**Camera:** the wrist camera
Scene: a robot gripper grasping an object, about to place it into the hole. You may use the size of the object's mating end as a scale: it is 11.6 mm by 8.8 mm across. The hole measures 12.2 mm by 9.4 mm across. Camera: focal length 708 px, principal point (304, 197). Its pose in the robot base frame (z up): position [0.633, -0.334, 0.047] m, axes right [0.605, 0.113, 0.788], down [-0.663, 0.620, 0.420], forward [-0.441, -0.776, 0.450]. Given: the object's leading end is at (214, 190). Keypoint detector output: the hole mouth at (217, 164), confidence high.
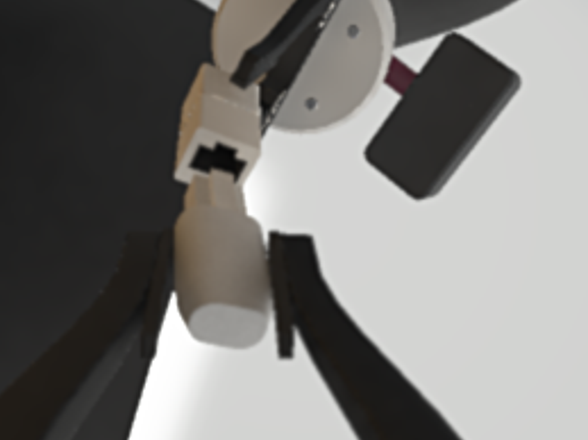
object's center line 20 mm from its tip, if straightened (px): (211, 249)

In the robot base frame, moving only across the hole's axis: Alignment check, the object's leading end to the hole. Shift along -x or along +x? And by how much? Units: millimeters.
2.0 mm +x

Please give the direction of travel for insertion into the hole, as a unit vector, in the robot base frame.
[0.00, -1.00, 0.05]
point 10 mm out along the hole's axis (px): (216, 189)

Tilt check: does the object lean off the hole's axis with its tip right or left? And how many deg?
5 degrees left

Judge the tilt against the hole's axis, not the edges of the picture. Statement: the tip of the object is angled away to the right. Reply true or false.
false

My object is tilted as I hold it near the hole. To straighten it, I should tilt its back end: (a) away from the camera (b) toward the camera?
a

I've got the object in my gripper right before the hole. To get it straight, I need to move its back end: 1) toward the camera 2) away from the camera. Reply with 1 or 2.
2

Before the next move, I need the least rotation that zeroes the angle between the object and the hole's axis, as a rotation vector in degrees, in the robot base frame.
[-3, 0, 4]

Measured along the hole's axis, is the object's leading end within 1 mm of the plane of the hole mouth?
no
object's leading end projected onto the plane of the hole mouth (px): (215, 171)
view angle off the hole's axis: 34 degrees

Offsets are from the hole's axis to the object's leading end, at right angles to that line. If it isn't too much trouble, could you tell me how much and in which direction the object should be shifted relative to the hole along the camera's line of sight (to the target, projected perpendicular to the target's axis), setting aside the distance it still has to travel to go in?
2.0 mm toward the camera

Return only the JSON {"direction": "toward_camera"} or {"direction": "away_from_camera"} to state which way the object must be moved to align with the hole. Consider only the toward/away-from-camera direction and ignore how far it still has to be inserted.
{"direction": "toward_camera"}
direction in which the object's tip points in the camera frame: [-0.16, -0.57, 0.81]
